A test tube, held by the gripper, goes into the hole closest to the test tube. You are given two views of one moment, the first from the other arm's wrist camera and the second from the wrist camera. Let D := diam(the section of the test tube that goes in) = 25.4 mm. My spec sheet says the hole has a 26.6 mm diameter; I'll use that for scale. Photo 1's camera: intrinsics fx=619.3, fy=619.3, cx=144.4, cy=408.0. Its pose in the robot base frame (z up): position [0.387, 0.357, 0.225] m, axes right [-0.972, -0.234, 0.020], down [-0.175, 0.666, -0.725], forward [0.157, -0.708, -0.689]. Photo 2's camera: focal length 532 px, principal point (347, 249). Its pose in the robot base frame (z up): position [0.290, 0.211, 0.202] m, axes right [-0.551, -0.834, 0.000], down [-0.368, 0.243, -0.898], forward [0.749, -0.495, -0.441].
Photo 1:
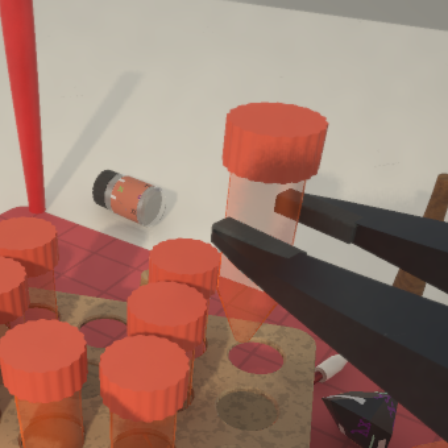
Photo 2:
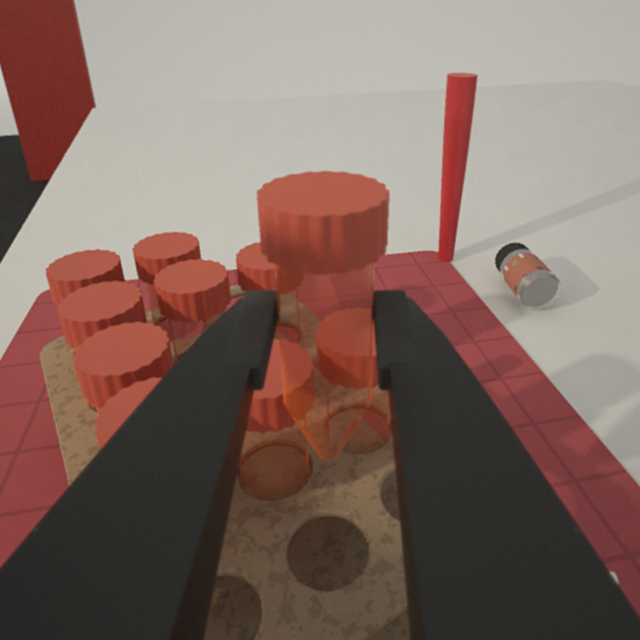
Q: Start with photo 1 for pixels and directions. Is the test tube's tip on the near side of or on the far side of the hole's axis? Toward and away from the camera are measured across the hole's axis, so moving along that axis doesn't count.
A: Far side
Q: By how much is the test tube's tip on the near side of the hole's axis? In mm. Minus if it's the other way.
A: -5.4
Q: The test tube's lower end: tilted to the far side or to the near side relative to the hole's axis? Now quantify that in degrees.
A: 0 degrees
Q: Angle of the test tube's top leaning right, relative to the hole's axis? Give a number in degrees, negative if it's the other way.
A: 0
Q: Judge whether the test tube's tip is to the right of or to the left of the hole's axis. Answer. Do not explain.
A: Left
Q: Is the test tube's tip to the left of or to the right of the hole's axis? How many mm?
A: 6.9 mm left
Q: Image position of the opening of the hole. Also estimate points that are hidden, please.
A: (247, 407)
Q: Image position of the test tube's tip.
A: (242, 338)
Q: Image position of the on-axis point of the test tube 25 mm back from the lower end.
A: (250, 285)
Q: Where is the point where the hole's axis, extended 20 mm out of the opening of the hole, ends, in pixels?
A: (253, 372)
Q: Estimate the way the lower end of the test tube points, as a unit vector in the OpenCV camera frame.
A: [-0.02, 0.72, 0.69]
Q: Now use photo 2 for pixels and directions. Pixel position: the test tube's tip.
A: (328, 452)
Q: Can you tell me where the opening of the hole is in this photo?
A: (327, 547)
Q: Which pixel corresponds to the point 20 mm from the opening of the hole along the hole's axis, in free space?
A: (326, 504)
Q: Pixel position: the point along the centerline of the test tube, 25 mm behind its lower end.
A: (327, 389)
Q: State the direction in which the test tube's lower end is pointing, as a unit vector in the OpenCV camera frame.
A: [0.00, 0.90, 0.44]
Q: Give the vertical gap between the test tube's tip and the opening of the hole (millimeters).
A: 32.5
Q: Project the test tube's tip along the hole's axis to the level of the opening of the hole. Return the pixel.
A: (330, 522)
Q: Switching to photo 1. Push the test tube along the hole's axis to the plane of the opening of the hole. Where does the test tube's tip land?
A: (232, 396)
